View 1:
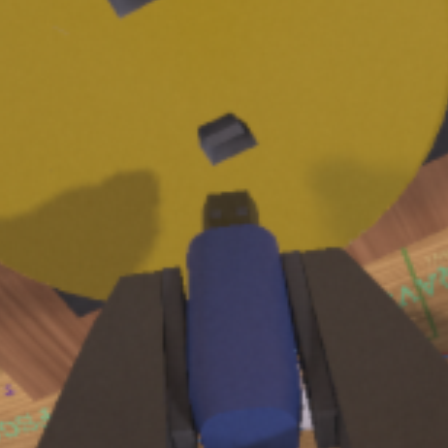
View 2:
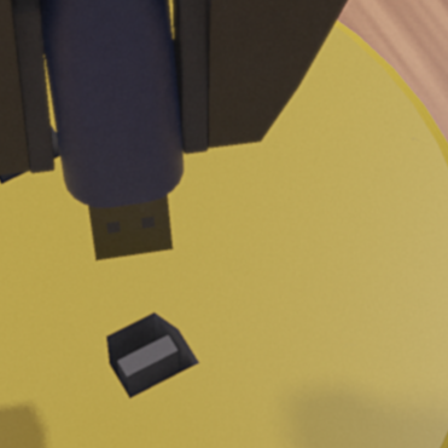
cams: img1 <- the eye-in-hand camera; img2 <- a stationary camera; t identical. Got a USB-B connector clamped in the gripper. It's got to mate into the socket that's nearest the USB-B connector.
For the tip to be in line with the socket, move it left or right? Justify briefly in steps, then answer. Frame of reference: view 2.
Tip at [130, 227], socket at [147, 352]
Gap along the axis ≈ 23.6 mm
Pushed straight in, it lands at [138, 334]
Its miss has a component of 8.0 px left
Scale that way ≈ 9.05 px/mm
Offset = 8.0 / 9.05 = 0.9 mm
Answer: right

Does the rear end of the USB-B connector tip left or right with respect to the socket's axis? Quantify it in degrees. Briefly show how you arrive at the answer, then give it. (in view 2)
Tip at [130, 227]
30 mm back along its center line: [108, 45]
If it were straight, that would be at [118, 65]
The difference has a component of 9.0 px left
At about 10.69 px/mm, that's 9.0 / 10.69 = 0.8 mm
Its rear end leans asin(0.8 / 30) = 2° that way, so its tip points right
Answer: 2° left

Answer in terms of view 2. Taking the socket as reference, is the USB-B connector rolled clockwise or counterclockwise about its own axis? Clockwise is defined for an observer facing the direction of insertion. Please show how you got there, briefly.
Across its tip, its midline runs from [91, 233] to [168, 221]
Matched to the socket, that would run from [96, 244] to [164, 210]
So it's rolled about 21° clockwise
Answer: clockwise

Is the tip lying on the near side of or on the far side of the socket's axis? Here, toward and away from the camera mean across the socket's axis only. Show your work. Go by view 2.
View 2: tip at [130, 227], socket at [147, 352]
View 1: tip at [229, 212], socket at [224, 137]
Let g be the gap along the axis, d the offset away from view 2's camera, and s the offset to the right in view 2
s ≈ -0.9 mm
In view 2 it looks 12.8 mm out along the axis: 0.46 g + 0.89 d = 12.8
In view 1 it looks 10.7 mm out along the axis: 0.54 g - 0.84 d + 0.06 s = 10.7
Solving: g = 23.4 mm, d = 2.3 mm
Answer: far side

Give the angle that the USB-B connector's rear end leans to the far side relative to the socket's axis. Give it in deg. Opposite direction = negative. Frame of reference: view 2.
5

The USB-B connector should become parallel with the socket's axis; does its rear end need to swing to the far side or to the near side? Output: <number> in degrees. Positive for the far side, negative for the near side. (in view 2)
-5
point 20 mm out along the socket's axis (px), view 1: [234, 209]
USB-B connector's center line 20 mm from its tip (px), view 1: [237, 299]
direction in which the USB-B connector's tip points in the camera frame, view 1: [-0.08, -0.45, 0.89]
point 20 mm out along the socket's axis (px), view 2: [141, 263]
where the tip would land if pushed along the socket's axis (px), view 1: [219, 126]
